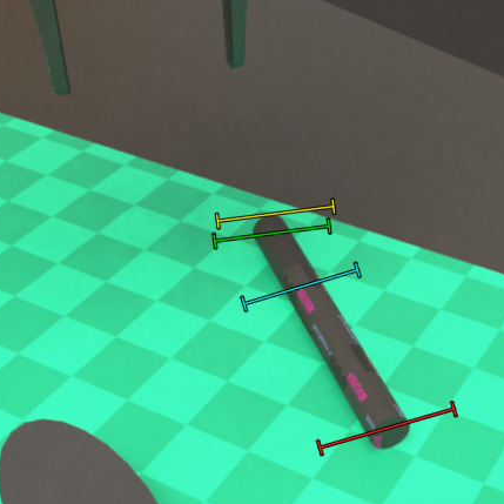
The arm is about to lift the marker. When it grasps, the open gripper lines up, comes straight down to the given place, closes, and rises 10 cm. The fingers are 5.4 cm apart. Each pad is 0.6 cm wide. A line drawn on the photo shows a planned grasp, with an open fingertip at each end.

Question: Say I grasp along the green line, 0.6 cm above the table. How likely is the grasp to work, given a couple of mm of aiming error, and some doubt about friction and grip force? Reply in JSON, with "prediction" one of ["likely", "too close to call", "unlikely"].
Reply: {"prediction": "likely"}
